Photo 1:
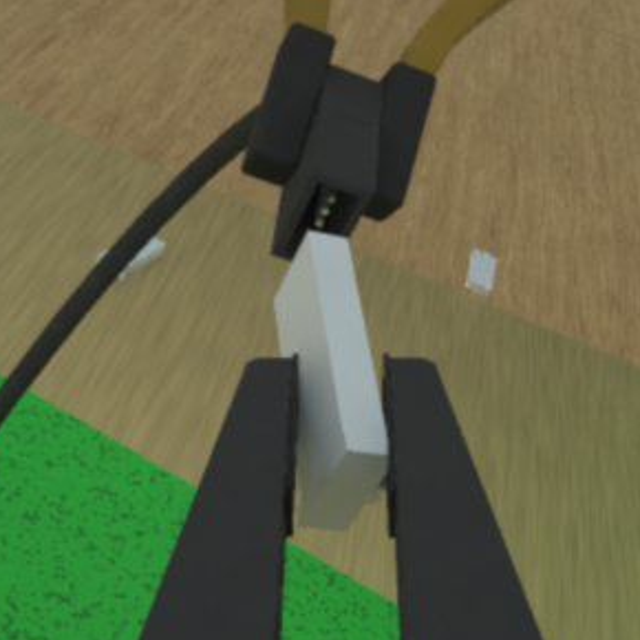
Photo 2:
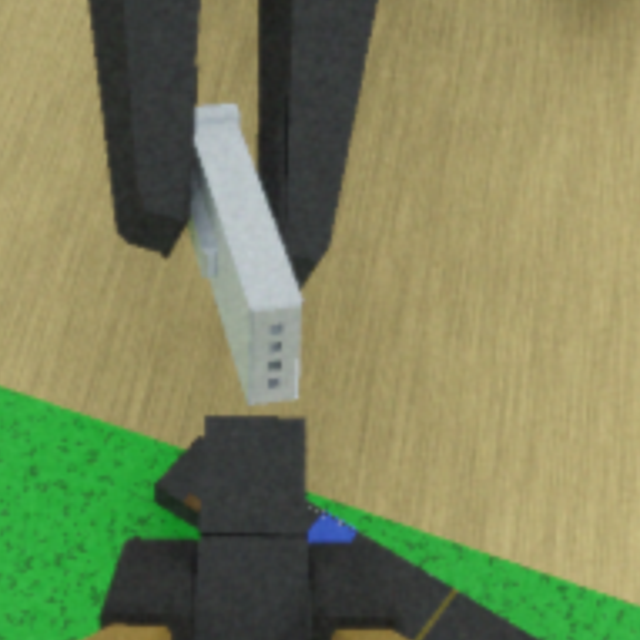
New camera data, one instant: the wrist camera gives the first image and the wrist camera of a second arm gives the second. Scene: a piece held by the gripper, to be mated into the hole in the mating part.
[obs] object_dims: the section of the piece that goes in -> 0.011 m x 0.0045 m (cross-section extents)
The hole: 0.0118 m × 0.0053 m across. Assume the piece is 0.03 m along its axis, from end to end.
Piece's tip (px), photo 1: (309, 267)
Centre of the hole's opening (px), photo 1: (321, 225)
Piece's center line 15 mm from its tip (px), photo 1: (326, 372)
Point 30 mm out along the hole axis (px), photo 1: (297, 412)
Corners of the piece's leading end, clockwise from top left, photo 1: (308, 229), (346, 236), (310, 304), (273, 297)
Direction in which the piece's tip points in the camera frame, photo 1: [-0.13, -0.71, 0.69]
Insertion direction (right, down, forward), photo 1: [0.07, -0.65, 0.76]
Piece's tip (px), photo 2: (275, 356)
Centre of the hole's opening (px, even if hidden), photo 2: (254, 477)
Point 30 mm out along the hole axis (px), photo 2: (259, 250)
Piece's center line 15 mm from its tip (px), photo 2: (239, 251)
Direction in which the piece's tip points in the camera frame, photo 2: [0.22, 0.69, -0.68]
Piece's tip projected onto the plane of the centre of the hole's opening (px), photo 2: (274, 451)
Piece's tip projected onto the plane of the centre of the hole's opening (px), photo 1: (317, 203)
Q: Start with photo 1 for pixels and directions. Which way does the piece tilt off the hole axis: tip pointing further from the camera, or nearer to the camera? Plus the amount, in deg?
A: 4° nearer
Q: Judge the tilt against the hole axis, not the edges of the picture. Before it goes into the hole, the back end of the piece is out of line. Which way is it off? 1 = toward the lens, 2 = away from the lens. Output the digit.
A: 2
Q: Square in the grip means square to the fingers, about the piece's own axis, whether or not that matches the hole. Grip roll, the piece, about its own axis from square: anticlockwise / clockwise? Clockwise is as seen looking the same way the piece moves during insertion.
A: Clockwise
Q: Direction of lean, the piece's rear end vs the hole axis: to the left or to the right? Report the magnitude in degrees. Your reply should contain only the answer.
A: 12° right
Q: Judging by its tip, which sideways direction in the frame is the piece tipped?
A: Left
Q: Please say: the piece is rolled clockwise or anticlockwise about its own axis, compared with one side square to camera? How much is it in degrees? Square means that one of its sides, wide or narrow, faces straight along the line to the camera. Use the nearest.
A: 28° clockwise
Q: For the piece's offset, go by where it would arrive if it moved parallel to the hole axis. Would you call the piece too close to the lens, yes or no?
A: Yes
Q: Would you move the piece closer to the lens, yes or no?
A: No
